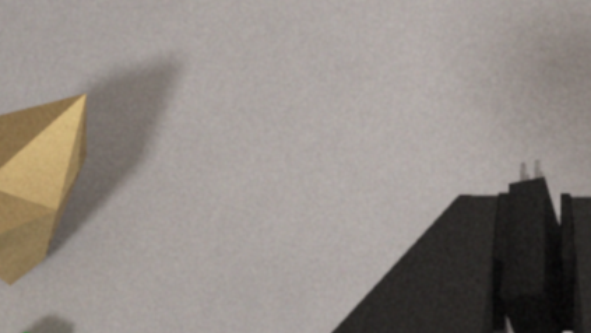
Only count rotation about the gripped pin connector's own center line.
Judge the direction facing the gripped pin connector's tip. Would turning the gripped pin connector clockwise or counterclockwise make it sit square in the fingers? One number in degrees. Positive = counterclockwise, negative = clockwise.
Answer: 15.0

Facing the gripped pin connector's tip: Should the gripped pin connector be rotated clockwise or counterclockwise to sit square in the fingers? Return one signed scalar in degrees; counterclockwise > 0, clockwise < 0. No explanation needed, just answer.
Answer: 15.0

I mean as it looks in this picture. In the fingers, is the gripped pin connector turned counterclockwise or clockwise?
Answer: Counterclockwise

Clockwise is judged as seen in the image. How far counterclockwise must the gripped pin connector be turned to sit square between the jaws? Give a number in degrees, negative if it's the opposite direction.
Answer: -15.0
